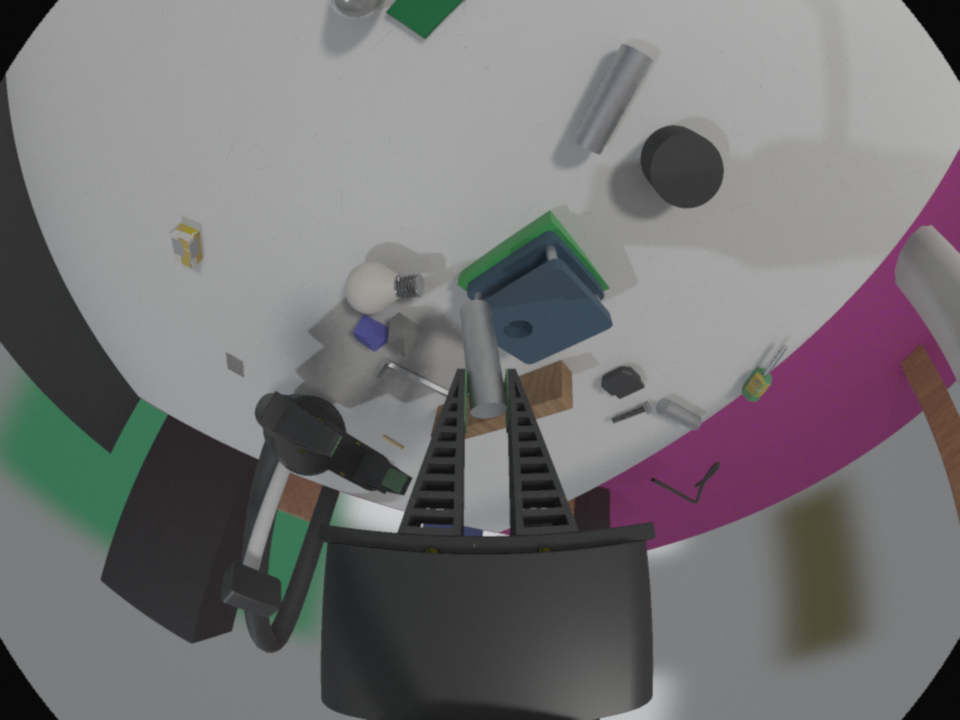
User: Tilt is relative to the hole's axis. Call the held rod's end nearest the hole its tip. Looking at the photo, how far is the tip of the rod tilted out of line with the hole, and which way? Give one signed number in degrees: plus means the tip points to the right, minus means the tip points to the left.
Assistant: -6°
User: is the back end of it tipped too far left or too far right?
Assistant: right
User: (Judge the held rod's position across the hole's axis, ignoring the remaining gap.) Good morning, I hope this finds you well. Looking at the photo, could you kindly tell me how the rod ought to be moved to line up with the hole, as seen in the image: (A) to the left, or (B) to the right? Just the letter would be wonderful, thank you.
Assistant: B
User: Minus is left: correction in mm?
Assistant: 20.8 mm
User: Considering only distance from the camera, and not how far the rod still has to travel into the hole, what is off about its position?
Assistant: It is too close to the camera
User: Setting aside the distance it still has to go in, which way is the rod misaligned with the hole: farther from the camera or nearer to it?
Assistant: Nearer
